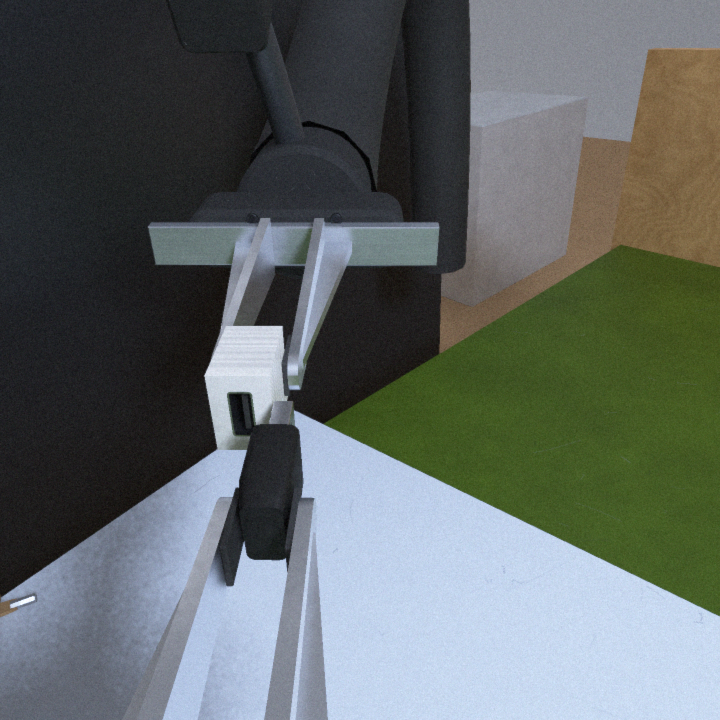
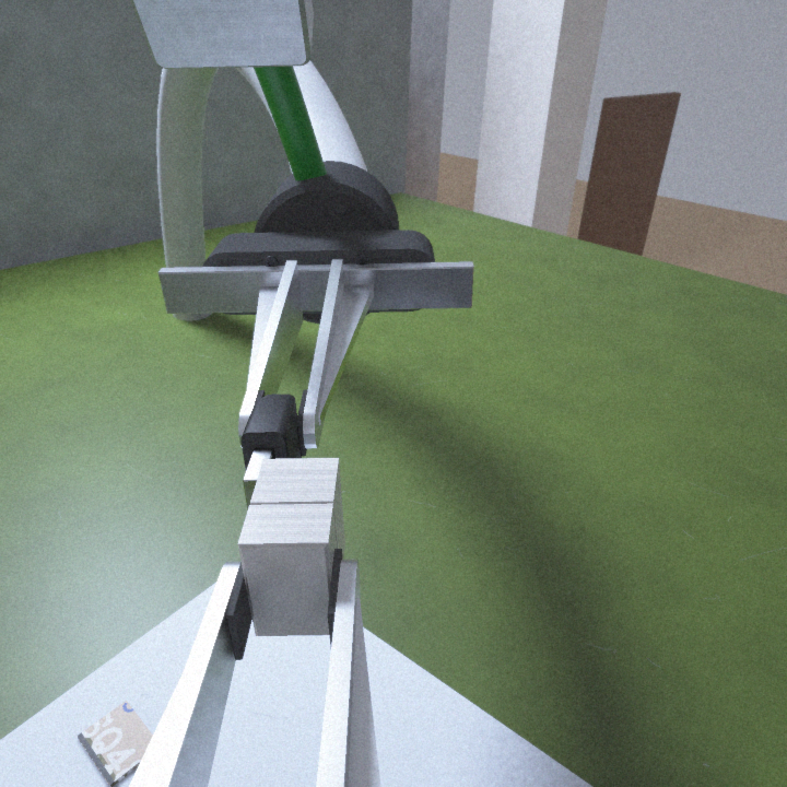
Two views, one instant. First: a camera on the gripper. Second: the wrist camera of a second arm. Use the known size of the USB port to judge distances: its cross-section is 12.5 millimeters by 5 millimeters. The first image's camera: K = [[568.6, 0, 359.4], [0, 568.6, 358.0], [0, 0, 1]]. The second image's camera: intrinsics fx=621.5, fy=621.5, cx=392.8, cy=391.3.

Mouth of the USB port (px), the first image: (242, 414)
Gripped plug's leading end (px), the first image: (285, 420)
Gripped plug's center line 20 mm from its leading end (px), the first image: (273, 482)
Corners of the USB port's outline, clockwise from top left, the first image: (228, 393), (250, 393), (255, 435), (234, 435)
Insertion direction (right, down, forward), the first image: [0.01, -0.53, 0.85]
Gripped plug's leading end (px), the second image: (257, 503)
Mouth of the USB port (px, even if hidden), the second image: (306, 502)
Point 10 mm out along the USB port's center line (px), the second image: (311, 472)
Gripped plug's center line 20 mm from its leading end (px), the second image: (273, 449)
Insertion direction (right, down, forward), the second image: [0.00, 0.50, -0.87]
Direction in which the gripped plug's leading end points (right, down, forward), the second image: [0.00, 0.48, -0.88]
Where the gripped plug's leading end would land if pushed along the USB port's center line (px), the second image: (256, 506)
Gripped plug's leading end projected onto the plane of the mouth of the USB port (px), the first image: (285, 417)

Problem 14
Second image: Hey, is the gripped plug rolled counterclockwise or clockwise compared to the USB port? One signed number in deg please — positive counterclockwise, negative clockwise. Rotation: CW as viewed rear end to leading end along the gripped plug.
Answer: 0

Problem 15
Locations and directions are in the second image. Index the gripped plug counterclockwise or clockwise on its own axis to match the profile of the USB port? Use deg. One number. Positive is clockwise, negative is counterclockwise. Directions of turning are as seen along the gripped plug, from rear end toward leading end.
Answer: 0

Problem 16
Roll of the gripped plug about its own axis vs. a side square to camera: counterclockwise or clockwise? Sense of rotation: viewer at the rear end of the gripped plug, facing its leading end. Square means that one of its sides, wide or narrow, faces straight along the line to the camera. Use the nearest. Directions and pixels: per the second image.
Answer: Clockwise

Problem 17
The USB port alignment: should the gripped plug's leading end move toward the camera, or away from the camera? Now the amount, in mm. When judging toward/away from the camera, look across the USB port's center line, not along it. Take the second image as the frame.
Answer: 3.7 mm toward

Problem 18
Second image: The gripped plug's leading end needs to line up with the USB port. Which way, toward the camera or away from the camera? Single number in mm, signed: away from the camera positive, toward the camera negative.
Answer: -3.7
